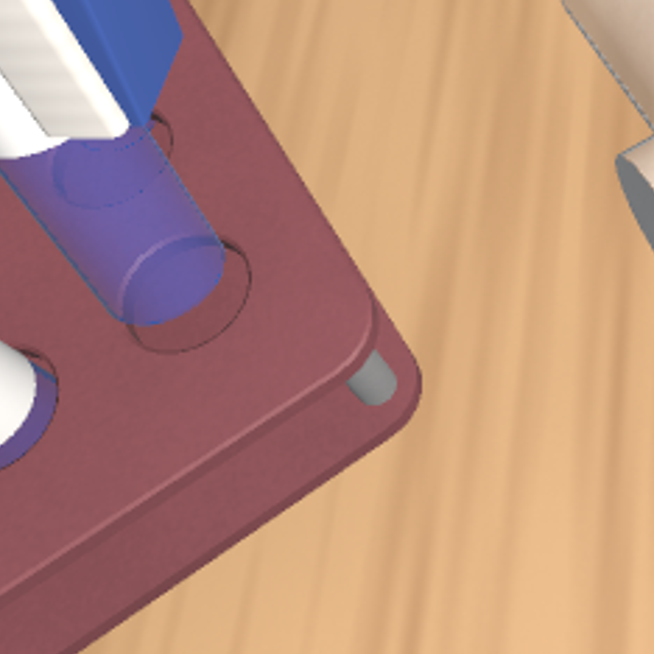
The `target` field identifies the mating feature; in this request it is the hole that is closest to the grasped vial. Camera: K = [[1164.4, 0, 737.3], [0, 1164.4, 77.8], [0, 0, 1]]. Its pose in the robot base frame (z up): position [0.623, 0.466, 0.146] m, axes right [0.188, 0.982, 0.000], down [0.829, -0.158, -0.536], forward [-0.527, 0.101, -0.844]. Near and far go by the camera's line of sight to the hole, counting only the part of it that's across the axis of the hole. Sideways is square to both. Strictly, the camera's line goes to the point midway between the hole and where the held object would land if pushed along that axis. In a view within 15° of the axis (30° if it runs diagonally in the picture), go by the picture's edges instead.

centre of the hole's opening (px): (184, 290)
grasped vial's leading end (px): (170, 282)
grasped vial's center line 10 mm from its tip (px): (122, 214)
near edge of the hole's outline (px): (222, 327)
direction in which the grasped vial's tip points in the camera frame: [0.16, 0.76, 0.63]
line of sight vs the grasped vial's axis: 53 degrees
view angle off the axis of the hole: 33 degrees
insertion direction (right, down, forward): [0.00, 0.54, 0.84]
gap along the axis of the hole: 10.7 mm
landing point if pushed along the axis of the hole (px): (210, 320)

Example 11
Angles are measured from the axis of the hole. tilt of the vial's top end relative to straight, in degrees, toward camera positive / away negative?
-19°

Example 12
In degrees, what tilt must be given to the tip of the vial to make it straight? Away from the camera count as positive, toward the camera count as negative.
+19°

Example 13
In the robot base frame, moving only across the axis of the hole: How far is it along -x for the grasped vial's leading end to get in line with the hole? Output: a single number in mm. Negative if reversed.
+4.2

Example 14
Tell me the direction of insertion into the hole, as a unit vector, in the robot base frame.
[0.00, 0.00, -1.00]

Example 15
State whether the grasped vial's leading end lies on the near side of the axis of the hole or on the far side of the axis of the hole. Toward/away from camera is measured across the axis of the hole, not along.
near side

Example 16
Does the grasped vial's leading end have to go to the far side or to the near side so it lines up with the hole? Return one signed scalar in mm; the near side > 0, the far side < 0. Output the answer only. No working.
-5.2

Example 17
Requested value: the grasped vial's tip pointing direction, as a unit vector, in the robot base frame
[0.33, 0.10, -0.94]

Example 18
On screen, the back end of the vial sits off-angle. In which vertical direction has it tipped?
Up

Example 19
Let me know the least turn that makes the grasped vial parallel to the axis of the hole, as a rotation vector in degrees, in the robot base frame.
[-6, 19, 0]

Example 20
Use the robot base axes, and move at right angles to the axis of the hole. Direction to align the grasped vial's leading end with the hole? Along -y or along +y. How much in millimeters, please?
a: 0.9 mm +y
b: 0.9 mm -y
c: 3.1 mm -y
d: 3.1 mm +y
c
